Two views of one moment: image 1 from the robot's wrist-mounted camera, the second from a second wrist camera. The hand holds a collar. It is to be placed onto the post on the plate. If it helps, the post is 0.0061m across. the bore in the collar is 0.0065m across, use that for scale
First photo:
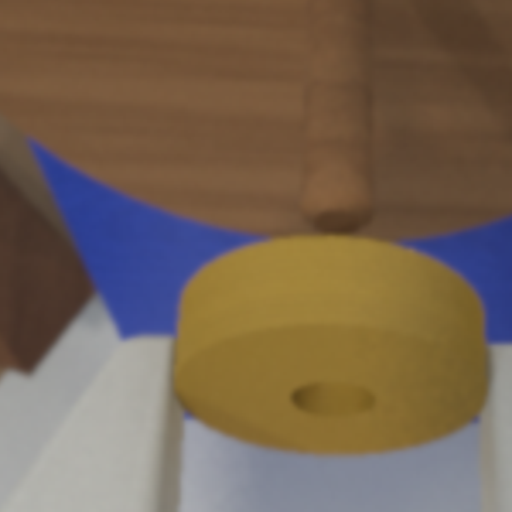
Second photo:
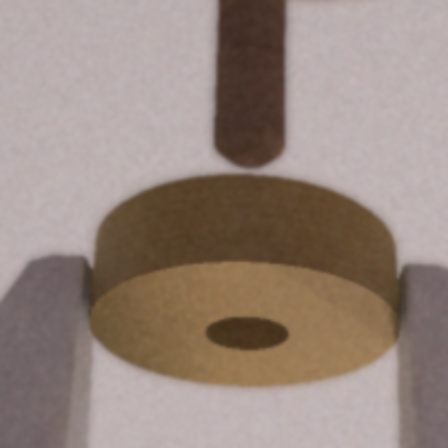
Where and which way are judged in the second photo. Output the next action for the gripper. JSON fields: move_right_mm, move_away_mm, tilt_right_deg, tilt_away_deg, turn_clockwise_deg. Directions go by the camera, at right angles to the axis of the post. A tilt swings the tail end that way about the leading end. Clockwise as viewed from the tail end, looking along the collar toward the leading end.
{"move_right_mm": -0.1, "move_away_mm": -0.1, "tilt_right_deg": 0, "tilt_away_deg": 0, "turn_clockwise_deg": 0}
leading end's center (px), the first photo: [334, 319]
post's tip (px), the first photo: [337, 223]
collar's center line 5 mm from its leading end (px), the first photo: [333, 375]
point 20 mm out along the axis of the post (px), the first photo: [334, 447]
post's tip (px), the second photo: [249, 156]
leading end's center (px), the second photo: [248, 253]
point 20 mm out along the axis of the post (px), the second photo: [244, 381]
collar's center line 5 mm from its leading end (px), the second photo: [247, 310]
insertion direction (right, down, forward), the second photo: [-0.02, -0.94, 0.34]
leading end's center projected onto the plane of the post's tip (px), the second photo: [250, 157]
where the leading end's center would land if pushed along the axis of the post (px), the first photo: [336, 223]
